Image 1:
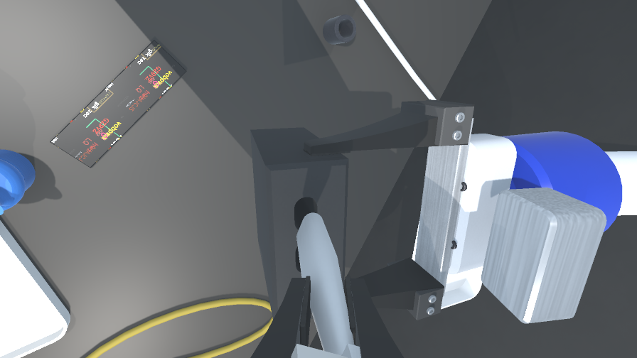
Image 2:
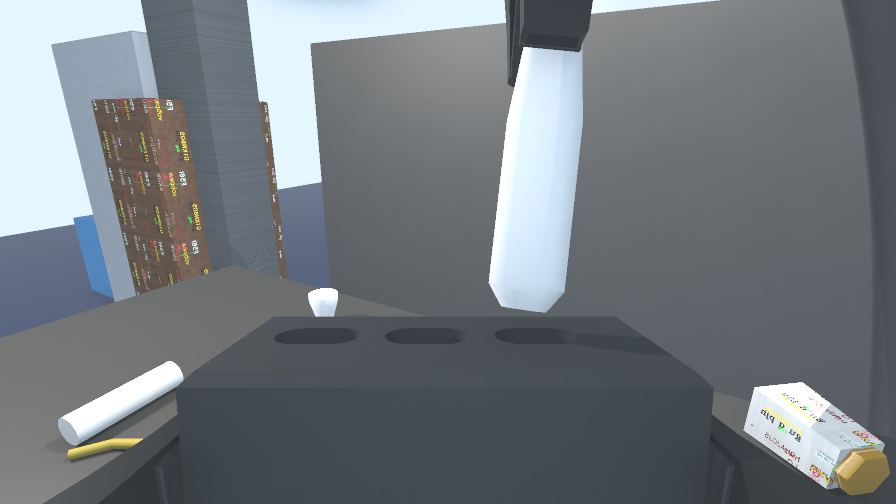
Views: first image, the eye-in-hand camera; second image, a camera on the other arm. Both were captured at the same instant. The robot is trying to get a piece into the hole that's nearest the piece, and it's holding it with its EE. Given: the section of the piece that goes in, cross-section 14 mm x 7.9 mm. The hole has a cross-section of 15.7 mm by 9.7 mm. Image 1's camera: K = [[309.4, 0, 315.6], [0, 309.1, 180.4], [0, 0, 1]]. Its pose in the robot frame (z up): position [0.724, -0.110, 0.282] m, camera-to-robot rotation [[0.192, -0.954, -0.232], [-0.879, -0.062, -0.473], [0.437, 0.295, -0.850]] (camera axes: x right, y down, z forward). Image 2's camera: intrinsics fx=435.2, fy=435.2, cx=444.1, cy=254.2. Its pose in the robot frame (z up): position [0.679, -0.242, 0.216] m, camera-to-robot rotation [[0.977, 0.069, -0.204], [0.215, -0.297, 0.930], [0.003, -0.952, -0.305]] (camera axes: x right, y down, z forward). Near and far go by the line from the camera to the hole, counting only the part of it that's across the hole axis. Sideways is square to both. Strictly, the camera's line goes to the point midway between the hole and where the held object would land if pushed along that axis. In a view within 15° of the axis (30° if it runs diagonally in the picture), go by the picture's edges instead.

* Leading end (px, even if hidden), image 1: [308, 225]
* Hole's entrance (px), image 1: [305, 214]
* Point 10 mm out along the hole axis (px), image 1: [312, 225]
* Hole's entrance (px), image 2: [536, 335]
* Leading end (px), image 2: [523, 308]
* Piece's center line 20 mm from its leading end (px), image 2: [535, 202]
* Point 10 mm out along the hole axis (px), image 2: [537, 282]
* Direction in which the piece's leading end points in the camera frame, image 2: [-0.12, 0.99, -0.03]
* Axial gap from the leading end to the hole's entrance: 5.1 mm
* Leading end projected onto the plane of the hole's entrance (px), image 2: [522, 335]
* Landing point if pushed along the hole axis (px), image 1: [305, 220]
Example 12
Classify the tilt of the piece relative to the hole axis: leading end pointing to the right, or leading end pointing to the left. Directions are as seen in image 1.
Right
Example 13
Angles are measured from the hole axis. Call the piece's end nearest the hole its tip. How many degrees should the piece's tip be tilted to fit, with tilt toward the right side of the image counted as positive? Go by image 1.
-5°
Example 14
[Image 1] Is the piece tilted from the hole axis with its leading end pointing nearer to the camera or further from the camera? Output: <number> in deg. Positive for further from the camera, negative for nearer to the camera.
10
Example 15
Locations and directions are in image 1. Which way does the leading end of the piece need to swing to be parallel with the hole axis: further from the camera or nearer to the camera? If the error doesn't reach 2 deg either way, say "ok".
Nearer
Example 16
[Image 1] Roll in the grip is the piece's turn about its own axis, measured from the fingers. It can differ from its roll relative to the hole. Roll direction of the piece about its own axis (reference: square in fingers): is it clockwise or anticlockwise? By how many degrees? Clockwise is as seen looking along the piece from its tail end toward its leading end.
23 deg clockwise
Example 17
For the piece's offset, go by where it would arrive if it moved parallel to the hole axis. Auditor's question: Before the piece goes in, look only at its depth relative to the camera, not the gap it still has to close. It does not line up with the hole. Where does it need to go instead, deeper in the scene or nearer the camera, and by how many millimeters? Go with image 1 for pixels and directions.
Nearer the camera, 2.2 mm
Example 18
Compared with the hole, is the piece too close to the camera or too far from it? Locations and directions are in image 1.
Too far
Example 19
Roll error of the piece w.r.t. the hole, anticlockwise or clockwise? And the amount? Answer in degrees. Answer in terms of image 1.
23 deg clockwise
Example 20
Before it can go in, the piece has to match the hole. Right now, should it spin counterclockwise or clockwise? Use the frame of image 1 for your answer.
counterclockwise
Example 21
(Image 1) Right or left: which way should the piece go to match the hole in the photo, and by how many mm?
Right, 1.1 mm
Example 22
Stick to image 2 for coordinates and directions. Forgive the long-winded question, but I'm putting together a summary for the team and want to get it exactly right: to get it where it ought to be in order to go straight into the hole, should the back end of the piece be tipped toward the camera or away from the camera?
Toward
